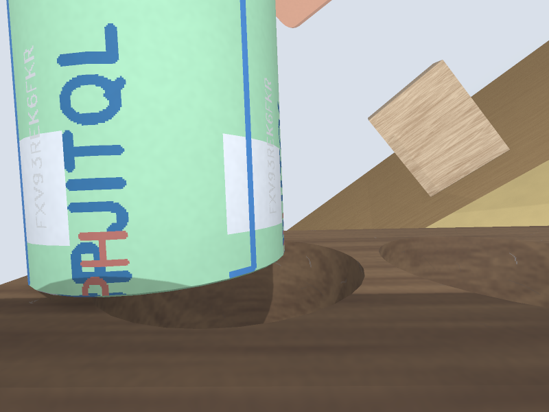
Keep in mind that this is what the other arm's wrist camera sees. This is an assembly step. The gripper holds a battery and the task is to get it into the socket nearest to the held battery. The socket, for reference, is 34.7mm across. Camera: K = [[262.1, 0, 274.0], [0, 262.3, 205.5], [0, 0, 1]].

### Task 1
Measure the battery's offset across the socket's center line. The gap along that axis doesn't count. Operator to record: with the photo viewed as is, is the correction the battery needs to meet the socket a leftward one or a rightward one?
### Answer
Rightward

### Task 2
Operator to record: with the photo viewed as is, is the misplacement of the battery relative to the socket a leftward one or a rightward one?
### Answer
Leftward

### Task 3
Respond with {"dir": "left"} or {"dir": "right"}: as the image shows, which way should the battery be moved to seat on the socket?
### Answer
{"dir": "right"}

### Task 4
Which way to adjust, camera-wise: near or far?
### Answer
Near.

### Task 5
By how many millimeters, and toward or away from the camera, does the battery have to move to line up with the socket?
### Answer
4.6 mm toward the camera.

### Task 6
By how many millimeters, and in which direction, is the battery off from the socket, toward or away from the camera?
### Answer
4.6 mm away from the camera

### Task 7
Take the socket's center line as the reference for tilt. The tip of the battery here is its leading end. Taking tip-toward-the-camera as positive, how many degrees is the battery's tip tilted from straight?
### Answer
2 degrees
